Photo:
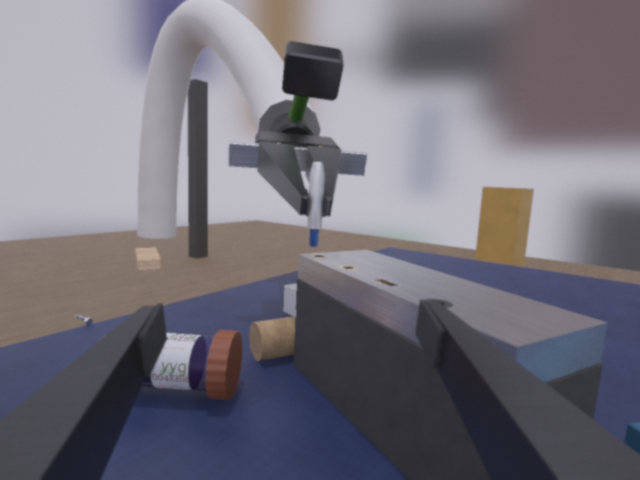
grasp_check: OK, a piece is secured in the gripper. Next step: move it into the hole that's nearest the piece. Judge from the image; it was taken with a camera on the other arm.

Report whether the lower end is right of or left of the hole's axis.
Left

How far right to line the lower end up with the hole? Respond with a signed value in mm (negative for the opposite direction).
+4

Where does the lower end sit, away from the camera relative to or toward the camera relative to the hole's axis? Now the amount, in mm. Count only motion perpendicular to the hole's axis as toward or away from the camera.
Hard to tell from this view: somewhere between 10 mm toward and 4 mm away. A closer look or another angle would help.

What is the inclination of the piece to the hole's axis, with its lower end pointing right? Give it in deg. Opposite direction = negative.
-1

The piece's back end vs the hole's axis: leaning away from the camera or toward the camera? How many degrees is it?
Away, 1 degree

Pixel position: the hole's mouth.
[319, 256]

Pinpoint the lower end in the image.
[313, 246]

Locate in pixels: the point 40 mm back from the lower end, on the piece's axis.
[317, 178]

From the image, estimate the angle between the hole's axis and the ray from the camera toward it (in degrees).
79 degrees

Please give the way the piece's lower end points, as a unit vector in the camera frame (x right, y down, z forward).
[-0.06, 0.99, 0.13]

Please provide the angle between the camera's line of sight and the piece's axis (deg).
81 degrees

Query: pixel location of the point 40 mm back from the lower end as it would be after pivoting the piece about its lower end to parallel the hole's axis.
[316, 178]

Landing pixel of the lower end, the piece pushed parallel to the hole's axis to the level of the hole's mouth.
[312, 255]
